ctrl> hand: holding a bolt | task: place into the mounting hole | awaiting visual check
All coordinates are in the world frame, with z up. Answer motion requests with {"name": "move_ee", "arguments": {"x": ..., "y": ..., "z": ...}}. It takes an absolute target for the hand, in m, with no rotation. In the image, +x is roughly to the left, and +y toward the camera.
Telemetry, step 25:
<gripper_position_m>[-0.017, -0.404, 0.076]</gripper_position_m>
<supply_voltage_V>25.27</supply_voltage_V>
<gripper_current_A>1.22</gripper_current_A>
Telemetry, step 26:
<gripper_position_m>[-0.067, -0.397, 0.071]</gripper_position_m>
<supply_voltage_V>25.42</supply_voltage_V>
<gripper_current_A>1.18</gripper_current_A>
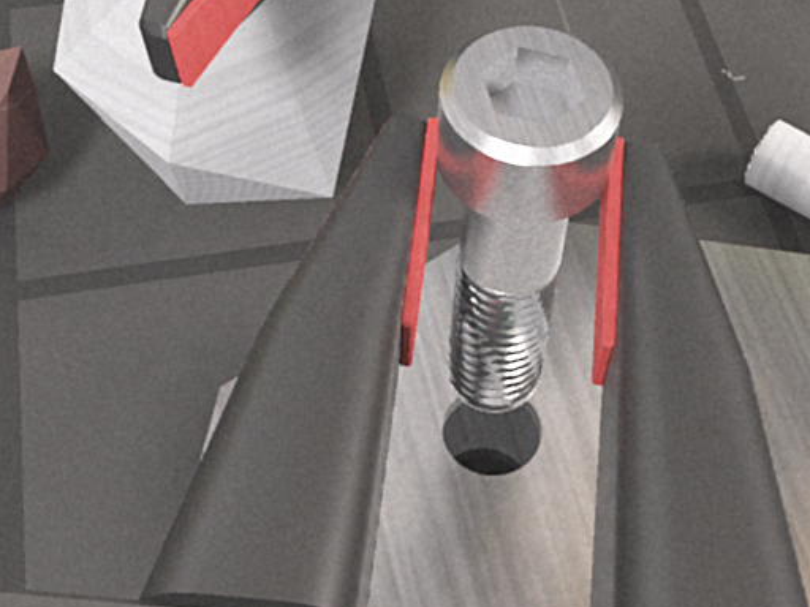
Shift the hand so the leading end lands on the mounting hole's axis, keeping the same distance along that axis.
{"name": "move_ee", "arguments": {"x": -0.068, "y": -0.397, "z": 0.071}}
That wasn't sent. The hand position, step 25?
[-0.017, -0.404, 0.076]
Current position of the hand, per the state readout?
[-0.067, -0.397, 0.071]
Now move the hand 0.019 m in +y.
{"name": "move_ee", "arguments": {"x": -0.067, "y": -0.378, "z": 0.071}}
